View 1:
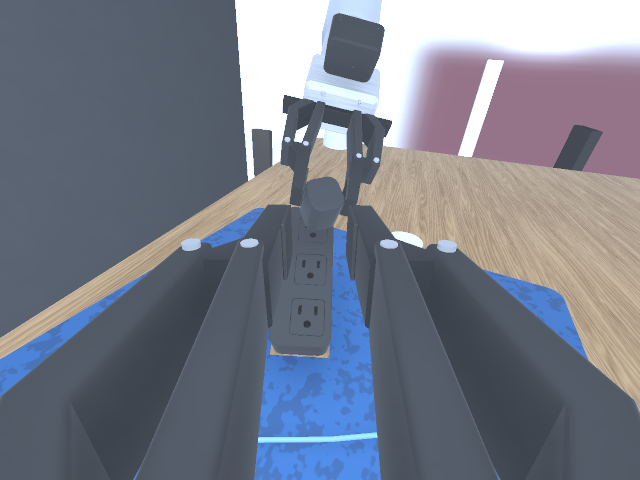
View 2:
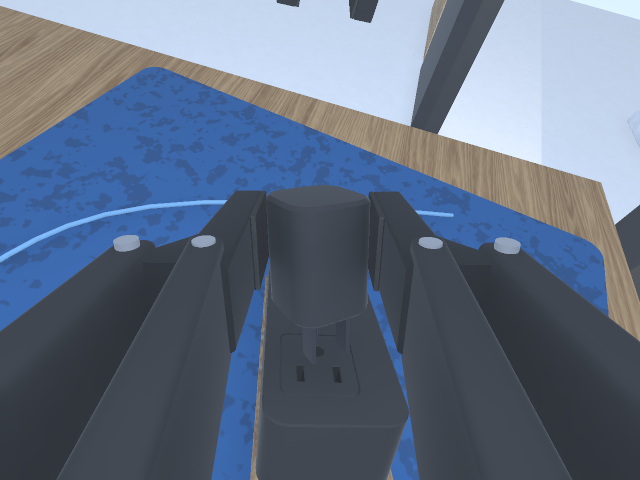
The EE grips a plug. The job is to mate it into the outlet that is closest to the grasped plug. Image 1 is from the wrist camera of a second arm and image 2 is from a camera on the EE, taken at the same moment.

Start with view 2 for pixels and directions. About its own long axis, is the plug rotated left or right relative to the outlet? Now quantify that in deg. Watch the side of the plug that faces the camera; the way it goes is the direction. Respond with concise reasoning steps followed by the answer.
Across its leading end, its midline runs from [300, 351] to [336, 339]
Matched to the outlet, that would run from [298, 346] to [339, 343]
So it's rolled about 24° right
Final answer: right, 24°

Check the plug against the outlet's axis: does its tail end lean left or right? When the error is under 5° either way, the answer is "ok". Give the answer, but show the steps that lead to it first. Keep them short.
Leading end at [319, 345]
50 mm back along its center line: [316, 204]
If it were straight, that would be at [341, 212]
The difference has a component of 26.9 px left
At about 3.37 px/mm, that's 26.9 / 3.37 = 8.0 mm
Its tail end leans asin(8.0 / 50) = 9° that way, so its leading end points right
Final answer: left

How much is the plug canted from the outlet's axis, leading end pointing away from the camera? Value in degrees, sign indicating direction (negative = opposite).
-6
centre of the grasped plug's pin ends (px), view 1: [314, 224]
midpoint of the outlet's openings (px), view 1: [313, 229]
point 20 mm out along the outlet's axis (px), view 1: [314, 216]
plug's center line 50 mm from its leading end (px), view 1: [324, 194]
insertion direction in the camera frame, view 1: [-0.05, 0.53, 0.85]
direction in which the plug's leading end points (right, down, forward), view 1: [-0.17, 0.40, 0.90]
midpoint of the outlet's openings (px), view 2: [317, 362]
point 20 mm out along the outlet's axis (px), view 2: [325, 317]
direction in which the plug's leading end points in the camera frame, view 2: [0.01, 0.95, 0.32]
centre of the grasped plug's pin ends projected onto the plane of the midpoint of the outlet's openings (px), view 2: [316, 362]
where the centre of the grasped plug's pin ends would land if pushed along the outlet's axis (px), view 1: [314, 229]
